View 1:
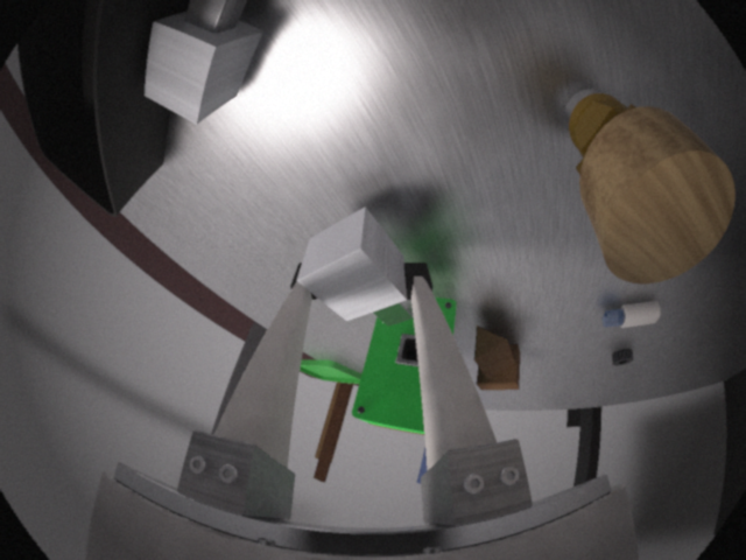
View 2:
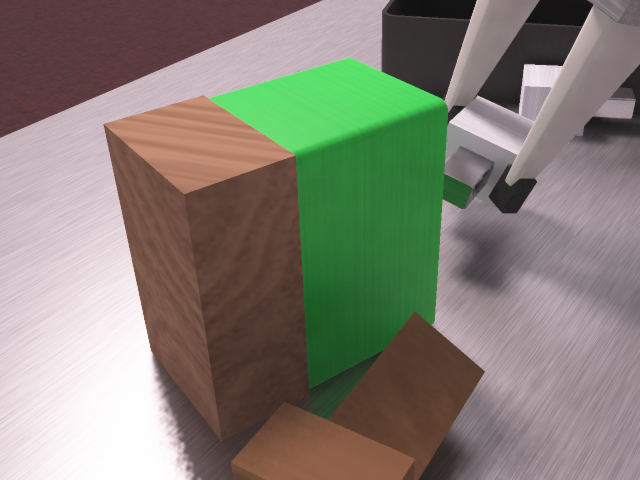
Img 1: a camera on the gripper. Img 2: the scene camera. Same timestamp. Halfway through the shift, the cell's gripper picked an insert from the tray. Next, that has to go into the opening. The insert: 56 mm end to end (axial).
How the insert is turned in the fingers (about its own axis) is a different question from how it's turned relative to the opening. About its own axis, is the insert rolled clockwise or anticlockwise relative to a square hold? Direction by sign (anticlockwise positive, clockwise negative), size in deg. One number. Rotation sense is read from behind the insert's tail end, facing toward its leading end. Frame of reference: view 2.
-3

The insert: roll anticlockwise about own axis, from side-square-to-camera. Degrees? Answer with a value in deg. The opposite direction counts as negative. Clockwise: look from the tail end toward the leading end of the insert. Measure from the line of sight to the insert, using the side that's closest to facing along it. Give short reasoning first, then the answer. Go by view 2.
Across its leading end, its midline runs from [432, 181] to [468, 199]
Square to the camera, that would run from [435, 176] to [465, 203]
So it's rolled about 18° clockwise
=> -18

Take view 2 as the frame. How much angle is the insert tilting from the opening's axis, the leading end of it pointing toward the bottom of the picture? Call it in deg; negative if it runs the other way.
14

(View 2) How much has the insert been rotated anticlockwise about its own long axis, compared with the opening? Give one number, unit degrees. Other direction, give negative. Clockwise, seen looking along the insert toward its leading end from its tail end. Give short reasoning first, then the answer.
Across its leading end, its midline runs from [432, 181] to [468, 199]
Matched to the opening, that would run from [431, 185] to [469, 194]
So it's rolled about 15° anticlockwise
=> 15

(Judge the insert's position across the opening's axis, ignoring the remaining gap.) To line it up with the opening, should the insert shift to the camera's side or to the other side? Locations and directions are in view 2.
the camera's side

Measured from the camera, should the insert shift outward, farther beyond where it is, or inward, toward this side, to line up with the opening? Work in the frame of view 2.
Inward

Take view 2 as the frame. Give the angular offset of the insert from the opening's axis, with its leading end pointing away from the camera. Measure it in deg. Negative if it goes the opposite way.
-20

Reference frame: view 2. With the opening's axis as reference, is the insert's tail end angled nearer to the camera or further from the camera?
Further
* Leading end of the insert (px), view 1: [400, 313]
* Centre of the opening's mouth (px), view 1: [418, 350]
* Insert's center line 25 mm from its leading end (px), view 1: [374, 286]
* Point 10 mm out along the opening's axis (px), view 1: [417, 344]
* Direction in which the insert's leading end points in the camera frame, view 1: [0.55, 0.58, 0.60]
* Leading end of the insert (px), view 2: [450, 190]
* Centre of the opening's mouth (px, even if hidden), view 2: [404, 209]
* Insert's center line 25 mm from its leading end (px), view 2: [473, 164]
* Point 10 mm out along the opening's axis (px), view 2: [425, 200]
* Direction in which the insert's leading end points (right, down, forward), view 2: [-0.51, 0.47, -0.72]
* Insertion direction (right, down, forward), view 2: [-0.82, 0.34, -0.46]
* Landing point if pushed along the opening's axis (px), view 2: [386, 216]
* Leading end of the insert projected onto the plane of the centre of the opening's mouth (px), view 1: [405, 336]

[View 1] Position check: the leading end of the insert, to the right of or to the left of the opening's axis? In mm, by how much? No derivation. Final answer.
6.7 mm left
